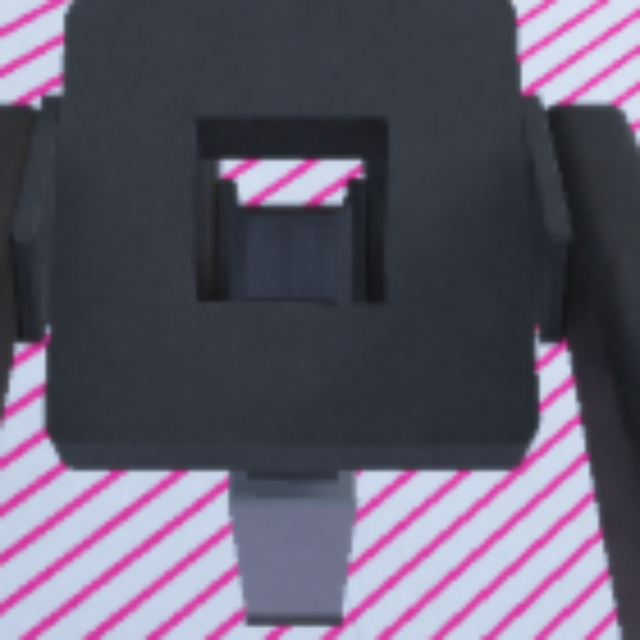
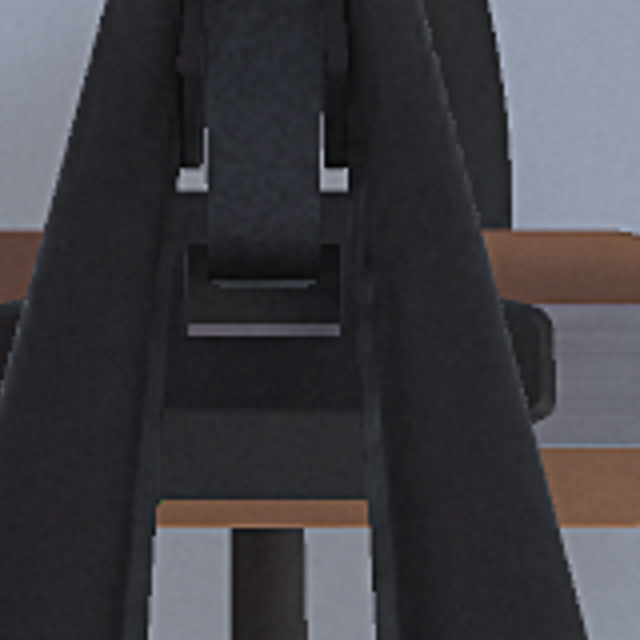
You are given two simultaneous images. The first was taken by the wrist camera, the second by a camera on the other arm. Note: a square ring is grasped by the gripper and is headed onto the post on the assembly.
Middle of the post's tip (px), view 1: (291, 256)
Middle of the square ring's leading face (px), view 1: (291, 246)
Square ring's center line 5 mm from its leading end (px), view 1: (290, 223)
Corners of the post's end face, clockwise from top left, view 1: (246, 214), (335, 214), (336, 299), (246, 299)
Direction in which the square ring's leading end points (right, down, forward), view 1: [0.02, 0.44, 0.90]
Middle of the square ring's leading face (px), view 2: (263, 287)
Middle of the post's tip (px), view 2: (263, 263)
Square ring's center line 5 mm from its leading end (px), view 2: (263, 338)
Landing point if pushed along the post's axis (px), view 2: (263, 263)
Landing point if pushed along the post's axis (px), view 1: (291, 256)
